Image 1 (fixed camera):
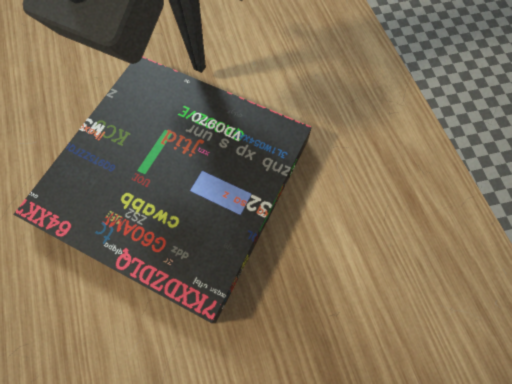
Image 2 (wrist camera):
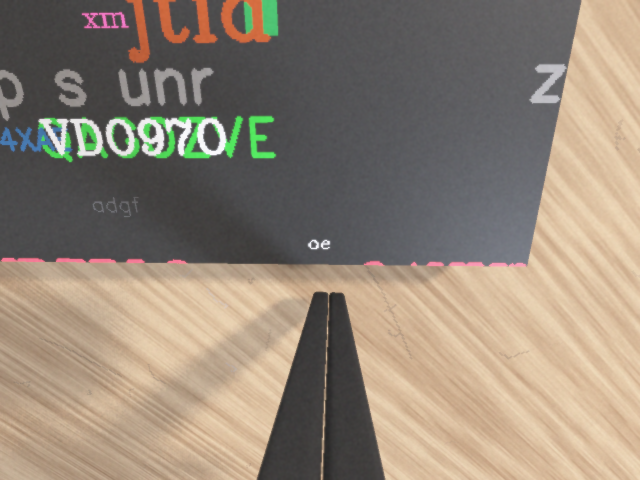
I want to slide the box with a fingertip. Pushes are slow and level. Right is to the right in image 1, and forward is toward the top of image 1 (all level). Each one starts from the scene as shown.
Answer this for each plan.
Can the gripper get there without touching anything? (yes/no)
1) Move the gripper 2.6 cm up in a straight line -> yes
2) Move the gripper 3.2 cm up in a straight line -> yes
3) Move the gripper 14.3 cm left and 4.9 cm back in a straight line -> no
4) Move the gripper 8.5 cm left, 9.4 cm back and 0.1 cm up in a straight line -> no
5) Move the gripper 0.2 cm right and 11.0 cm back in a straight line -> no
